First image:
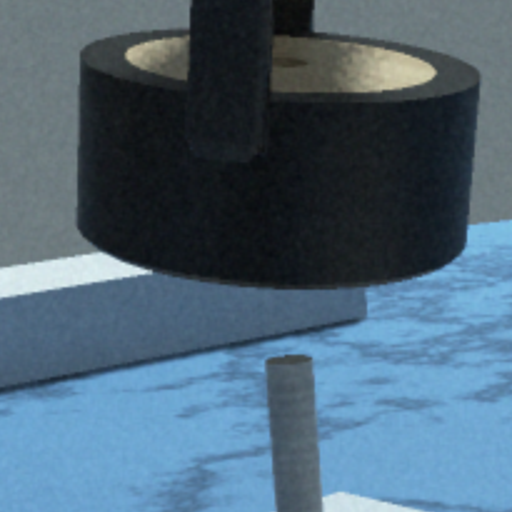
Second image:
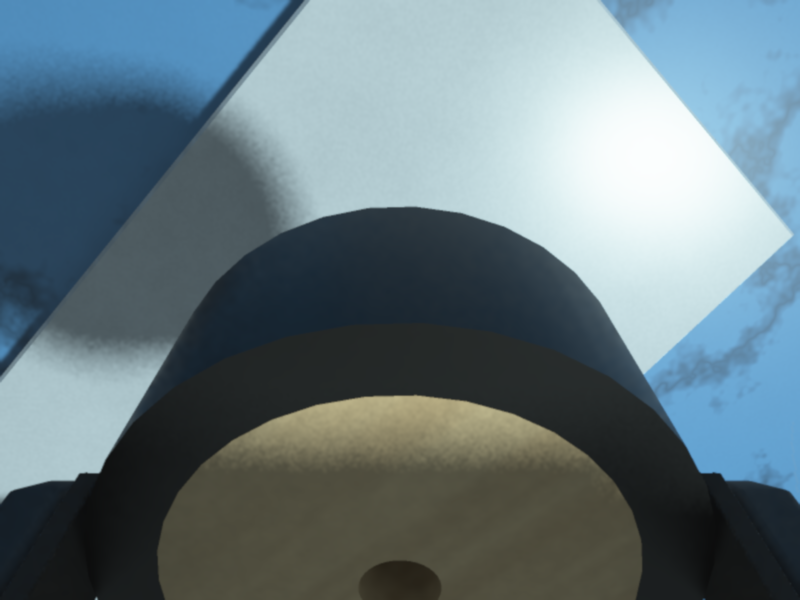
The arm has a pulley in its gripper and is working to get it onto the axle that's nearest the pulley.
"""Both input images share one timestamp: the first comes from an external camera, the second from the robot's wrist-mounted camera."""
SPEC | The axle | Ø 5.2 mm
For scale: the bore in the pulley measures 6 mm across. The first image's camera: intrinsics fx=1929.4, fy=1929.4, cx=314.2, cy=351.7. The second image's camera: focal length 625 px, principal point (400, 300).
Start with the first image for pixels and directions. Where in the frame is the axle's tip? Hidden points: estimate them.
(288, 359)
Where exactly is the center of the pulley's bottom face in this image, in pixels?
(271, 234)
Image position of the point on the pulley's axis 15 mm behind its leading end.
(278, 104)
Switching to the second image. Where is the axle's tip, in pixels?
(277, 387)
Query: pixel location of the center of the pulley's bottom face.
(399, 414)
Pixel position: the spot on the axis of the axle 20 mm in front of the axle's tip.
(261, 497)
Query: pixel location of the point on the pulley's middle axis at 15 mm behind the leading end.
(399, 535)
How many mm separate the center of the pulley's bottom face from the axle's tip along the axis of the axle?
11.9 mm
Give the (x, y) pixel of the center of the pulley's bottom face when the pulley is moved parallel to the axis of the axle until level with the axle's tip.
(388, 362)
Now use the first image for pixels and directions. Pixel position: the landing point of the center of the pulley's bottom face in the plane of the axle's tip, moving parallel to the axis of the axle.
(279, 337)
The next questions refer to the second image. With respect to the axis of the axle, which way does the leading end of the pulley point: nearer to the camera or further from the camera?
nearer
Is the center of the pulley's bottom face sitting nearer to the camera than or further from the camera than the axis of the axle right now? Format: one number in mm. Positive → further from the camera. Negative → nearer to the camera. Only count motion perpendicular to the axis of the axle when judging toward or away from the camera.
-2.7
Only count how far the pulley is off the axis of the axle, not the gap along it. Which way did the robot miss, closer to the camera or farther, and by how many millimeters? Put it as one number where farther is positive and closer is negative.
-2.7 mm
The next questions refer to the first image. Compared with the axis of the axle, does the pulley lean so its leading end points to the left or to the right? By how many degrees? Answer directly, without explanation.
left, 7 deg
